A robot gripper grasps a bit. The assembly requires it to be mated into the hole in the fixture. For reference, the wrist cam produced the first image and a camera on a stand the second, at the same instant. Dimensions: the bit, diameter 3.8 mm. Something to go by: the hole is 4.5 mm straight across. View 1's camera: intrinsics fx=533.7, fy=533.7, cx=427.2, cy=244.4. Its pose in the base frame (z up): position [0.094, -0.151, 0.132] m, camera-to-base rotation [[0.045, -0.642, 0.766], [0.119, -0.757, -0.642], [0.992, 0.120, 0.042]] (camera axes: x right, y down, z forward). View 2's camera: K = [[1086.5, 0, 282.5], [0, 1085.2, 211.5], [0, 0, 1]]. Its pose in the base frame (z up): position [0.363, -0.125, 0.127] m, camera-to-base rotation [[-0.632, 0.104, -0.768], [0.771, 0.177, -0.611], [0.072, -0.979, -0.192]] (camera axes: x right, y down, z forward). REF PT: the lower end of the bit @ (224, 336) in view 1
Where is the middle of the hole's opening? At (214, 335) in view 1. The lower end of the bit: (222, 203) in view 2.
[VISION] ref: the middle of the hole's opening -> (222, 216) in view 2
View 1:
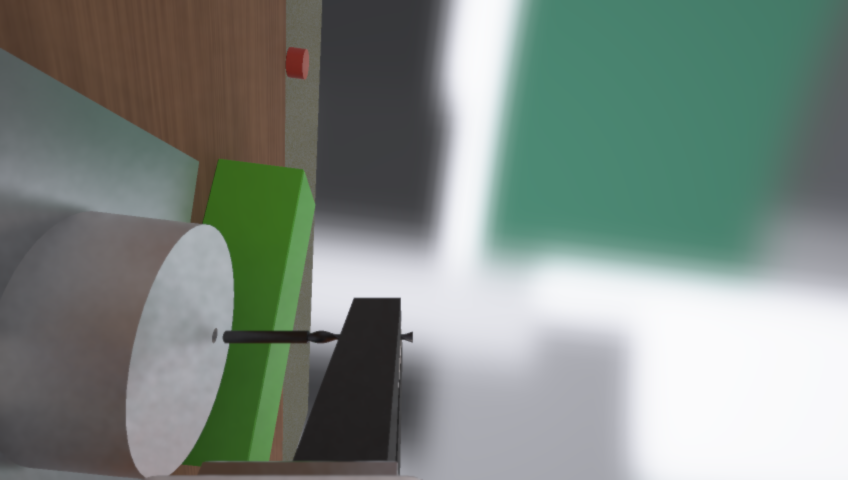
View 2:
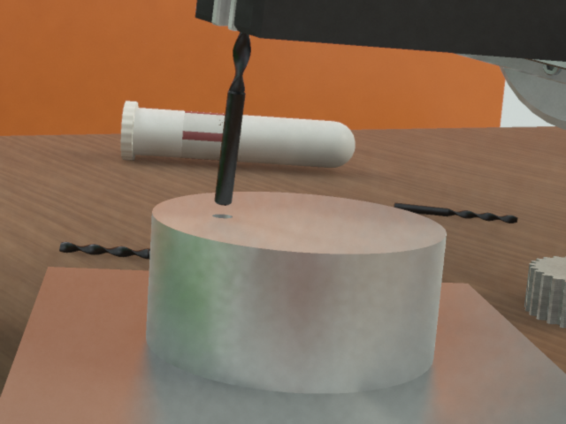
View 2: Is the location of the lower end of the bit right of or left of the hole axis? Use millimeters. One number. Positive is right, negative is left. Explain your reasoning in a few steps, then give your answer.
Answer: Leading end at (222, 203), hole at (222, 216)
Gap along the axis ≈ 2.8 mm
Pushed straight in, it lands at (222, 216)
Its miss has a component of 0.5 px left
Scale that way ≈ 4.69 px/mm
Offset = 0.5 / 4.69 = 0.1 mm
So: -0.1
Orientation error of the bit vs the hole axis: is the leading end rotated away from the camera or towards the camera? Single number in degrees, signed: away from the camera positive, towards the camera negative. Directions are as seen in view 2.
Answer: 6
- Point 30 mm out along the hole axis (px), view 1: (318, 347)
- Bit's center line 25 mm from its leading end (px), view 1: (310, 336)
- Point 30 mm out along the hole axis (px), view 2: (231, 75)
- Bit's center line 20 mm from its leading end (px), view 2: (234, 112)
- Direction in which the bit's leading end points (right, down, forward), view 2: [-0.13, 0.95, 0.30]
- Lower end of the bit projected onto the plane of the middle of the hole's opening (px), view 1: (214, 335)
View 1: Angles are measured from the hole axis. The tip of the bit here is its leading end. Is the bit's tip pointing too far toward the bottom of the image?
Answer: Yes
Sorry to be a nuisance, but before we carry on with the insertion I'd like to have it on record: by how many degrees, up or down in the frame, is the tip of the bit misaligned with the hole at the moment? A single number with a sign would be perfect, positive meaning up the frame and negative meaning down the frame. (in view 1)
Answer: -6°
